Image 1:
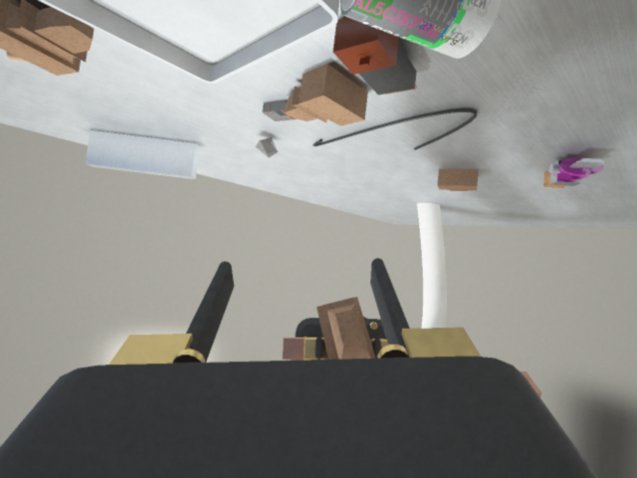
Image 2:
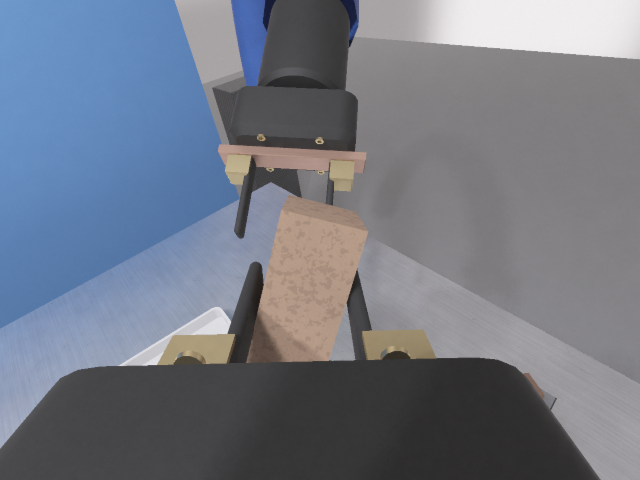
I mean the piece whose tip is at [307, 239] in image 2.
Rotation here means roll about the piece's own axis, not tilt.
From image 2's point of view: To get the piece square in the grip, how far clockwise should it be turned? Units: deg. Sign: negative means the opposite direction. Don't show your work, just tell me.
-15
